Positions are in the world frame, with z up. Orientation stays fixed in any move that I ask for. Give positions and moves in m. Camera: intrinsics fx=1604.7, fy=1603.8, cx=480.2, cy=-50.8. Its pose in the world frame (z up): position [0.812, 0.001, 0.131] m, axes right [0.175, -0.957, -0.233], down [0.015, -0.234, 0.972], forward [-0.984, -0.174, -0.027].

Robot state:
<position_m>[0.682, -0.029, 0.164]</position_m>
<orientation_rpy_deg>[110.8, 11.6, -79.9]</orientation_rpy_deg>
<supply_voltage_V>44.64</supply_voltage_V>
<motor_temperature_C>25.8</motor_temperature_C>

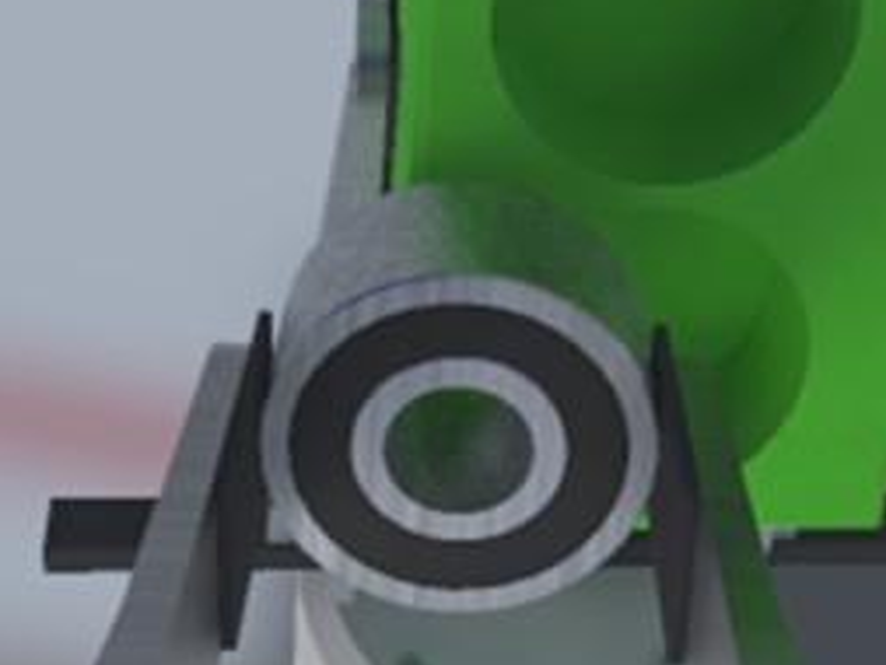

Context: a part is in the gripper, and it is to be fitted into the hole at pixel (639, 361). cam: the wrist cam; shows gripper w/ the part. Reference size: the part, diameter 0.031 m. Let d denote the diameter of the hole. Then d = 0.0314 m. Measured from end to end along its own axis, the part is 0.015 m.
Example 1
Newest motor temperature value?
25.8 C

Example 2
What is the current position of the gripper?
[0.682, -0.029, 0.164]

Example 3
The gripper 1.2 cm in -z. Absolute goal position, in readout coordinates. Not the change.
[0.682, -0.029, 0.152]
